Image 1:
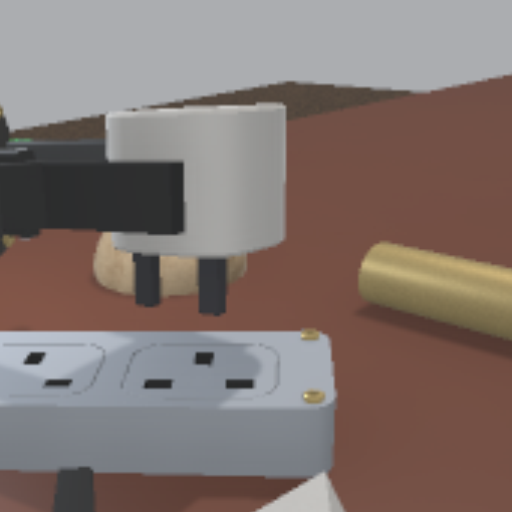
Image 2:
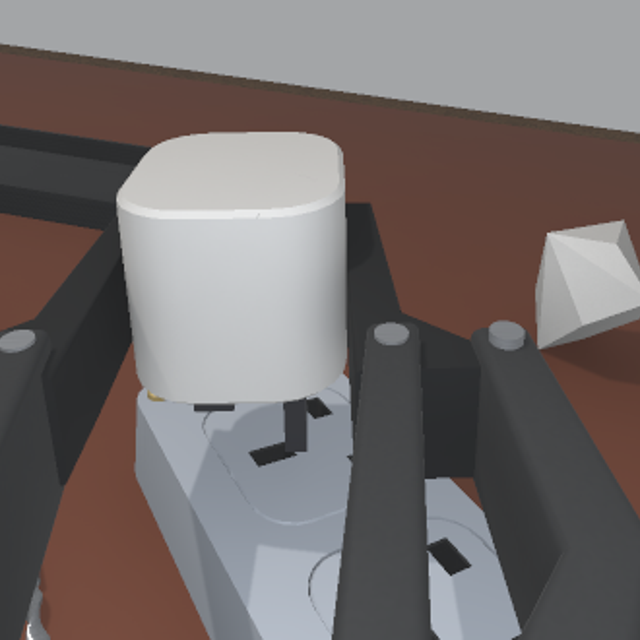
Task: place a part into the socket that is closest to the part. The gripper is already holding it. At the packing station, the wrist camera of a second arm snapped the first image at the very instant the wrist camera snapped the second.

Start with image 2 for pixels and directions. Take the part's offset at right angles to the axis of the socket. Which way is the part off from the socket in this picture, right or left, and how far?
Left, 11.5 mm
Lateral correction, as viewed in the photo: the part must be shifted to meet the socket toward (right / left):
Right
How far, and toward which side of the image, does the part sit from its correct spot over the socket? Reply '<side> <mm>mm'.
left 11.5mm
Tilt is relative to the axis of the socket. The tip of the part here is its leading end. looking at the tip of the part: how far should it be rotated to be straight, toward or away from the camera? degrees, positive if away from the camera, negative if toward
-4°
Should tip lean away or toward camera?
toward
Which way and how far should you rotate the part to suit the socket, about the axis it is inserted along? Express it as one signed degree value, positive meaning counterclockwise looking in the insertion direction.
+30°
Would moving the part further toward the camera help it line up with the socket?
No
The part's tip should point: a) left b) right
a
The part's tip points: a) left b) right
b
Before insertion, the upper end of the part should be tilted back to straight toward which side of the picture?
Right
